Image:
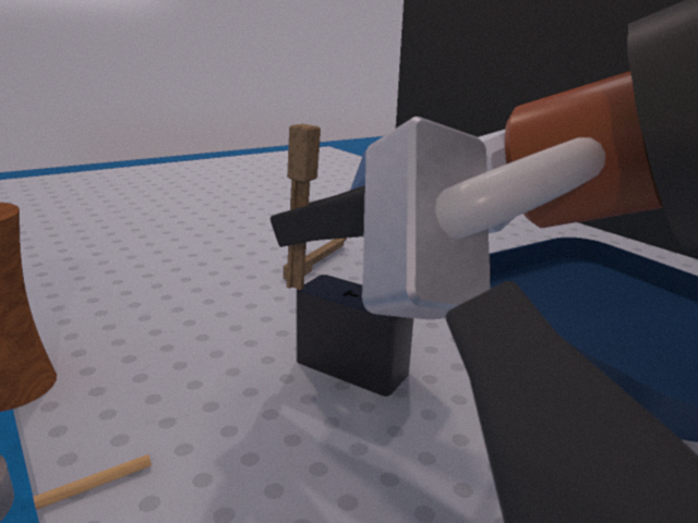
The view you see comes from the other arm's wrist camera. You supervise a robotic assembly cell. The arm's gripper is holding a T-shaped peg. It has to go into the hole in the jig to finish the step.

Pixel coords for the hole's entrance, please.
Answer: (351, 294)
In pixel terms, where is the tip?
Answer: (296, 287)
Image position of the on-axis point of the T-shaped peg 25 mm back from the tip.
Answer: (298, 243)
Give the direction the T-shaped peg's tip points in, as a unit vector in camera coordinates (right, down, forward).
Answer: [-0.09, 0.93, 0.37]
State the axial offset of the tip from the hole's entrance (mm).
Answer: 1.3
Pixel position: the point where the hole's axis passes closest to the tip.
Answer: (351, 292)
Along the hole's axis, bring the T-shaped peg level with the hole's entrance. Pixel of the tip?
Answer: (296, 289)
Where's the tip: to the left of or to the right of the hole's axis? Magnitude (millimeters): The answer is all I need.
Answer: 29.7 mm left
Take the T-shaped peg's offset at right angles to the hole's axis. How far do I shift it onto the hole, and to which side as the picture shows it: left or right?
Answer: 29.7 mm to the right
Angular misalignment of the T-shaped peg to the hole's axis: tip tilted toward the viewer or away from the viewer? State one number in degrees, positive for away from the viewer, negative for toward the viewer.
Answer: -1
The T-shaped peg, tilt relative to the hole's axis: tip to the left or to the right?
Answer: Left
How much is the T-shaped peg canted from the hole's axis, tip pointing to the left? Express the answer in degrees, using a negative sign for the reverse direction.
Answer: 3
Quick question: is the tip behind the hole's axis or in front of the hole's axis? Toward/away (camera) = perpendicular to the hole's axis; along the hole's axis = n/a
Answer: Behind
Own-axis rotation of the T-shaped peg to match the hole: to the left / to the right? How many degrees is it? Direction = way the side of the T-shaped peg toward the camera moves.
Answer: Hard to tell from this view: probably between 14° left and 22° right. A closer look or another angle would help.
